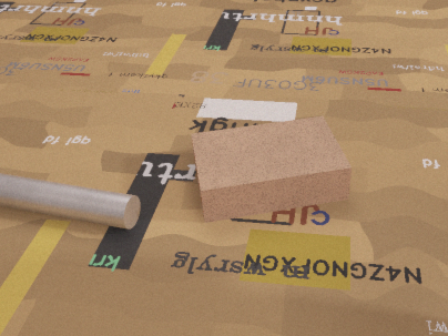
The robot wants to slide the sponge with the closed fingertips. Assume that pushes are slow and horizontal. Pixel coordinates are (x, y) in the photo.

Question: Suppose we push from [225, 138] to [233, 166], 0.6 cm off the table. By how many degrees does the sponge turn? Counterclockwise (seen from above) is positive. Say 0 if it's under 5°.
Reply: 23

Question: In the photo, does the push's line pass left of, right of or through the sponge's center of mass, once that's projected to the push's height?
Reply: Left of it

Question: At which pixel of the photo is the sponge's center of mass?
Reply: [268, 165]

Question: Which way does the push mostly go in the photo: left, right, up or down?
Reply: down
